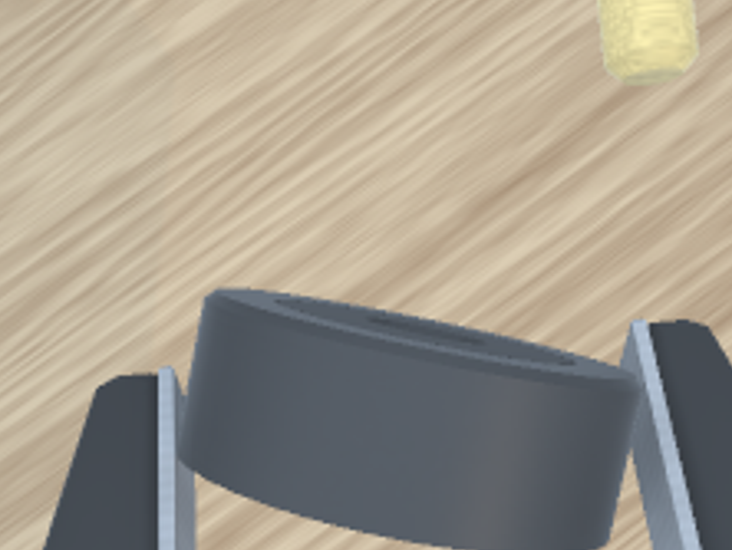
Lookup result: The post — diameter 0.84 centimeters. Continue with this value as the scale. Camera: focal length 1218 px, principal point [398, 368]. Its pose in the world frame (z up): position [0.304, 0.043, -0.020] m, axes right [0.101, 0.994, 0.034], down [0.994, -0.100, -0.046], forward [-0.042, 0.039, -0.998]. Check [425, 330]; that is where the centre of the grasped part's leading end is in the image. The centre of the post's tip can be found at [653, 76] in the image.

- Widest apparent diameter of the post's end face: 62 px
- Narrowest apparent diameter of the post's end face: 15 px
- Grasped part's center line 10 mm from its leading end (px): [401, 448]
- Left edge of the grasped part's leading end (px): [214, 285]
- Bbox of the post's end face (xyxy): [622, 67, 683, 85]
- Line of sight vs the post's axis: 76°
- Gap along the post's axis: 21.4 mm
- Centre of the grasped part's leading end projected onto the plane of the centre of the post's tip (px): [399, 75]
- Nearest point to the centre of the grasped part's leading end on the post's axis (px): [679, 311]
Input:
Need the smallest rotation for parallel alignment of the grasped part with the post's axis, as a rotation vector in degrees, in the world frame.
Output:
[0, -9, 17]
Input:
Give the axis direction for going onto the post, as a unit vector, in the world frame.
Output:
[-1.00, 0.00, 0.00]
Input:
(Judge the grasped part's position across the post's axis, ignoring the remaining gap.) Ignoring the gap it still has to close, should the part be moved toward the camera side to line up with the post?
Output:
No
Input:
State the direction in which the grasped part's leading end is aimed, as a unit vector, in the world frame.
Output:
[-0.94, 0.29, 0.15]
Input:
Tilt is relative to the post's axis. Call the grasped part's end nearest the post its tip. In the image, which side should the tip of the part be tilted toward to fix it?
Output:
Left
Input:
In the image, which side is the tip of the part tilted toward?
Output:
Right
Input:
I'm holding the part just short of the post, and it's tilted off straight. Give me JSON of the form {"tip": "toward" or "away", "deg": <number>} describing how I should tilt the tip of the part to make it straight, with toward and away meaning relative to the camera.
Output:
{"tip": "away", "deg": 6}
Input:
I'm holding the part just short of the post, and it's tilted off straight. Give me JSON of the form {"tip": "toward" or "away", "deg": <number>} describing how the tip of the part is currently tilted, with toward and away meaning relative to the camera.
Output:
{"tip": "toward", "deg": 6}
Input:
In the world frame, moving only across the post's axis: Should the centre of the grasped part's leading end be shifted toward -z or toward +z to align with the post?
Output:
-z
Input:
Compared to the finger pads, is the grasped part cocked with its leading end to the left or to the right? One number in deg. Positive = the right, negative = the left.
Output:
17
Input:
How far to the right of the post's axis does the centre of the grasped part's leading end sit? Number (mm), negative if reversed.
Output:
-21.6
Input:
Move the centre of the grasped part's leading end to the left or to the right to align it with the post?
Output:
Right
